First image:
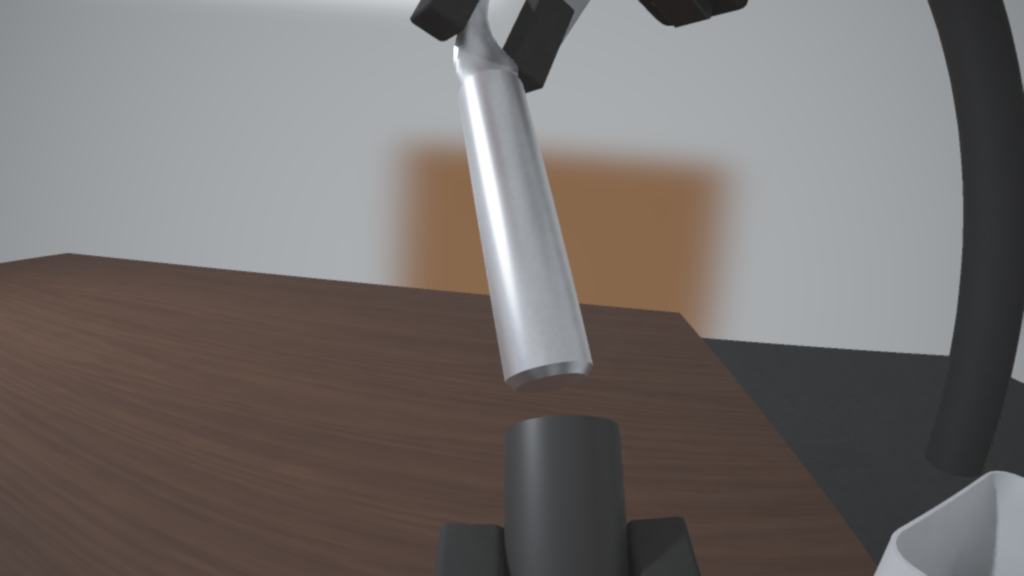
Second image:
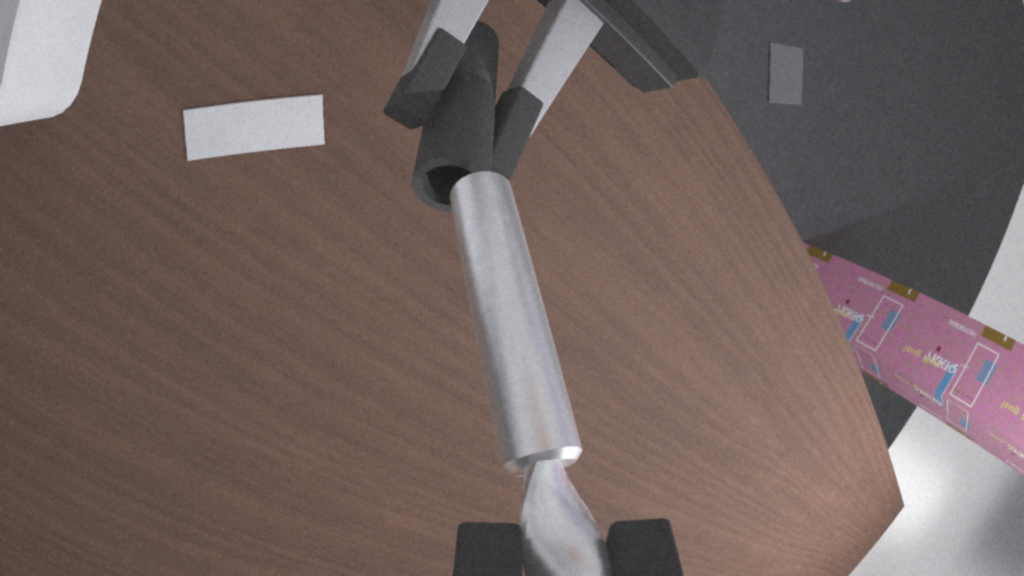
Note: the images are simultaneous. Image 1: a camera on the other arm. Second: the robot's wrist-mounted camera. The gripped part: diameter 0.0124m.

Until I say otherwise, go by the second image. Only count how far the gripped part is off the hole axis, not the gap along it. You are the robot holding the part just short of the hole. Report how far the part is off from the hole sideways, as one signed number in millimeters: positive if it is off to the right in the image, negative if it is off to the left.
+6.1 mm

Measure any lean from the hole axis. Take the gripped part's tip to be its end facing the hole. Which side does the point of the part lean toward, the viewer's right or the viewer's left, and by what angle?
The viewer's left, 12°

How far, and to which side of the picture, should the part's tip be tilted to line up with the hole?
12° to the right

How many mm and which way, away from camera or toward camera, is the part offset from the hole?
5.1 mm toward the camera.

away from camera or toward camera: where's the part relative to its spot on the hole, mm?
toward camera, 5.1 mm
